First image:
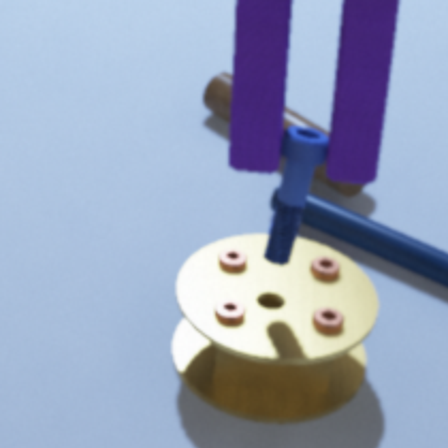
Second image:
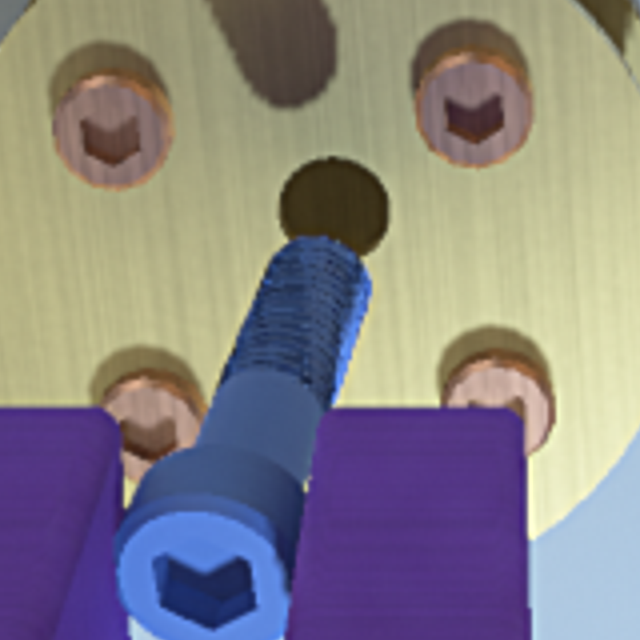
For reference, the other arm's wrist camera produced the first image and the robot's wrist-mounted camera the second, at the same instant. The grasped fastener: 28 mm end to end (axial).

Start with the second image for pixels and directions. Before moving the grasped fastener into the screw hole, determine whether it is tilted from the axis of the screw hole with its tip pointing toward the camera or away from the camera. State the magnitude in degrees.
Toward, 11°
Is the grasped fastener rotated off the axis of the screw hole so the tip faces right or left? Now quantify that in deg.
Right, 4°
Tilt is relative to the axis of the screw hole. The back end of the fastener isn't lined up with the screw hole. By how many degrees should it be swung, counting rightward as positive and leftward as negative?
+4°
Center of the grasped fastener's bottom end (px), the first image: [276, 259]
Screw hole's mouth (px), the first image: [270, 300]
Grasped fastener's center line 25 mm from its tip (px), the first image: [304, 147]
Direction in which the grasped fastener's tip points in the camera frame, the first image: [-0.17, 0.85, 0.49]
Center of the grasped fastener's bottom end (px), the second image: [319, 282]
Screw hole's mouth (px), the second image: [334, 211]
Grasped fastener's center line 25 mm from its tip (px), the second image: [217, 549]
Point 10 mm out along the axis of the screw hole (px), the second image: [319, 271]
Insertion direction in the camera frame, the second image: [0.03, -0.39, 0.92]
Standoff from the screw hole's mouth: 10.2 mm
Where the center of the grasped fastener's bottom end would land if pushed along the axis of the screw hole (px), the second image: [334, 220]
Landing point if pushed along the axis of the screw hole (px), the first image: [271, 299]
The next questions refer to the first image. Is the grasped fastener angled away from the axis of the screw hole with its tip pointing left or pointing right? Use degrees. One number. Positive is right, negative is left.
-6
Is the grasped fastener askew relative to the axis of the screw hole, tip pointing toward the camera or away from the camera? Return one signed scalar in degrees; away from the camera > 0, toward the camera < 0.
-10
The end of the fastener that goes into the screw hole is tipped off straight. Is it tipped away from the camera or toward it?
toward
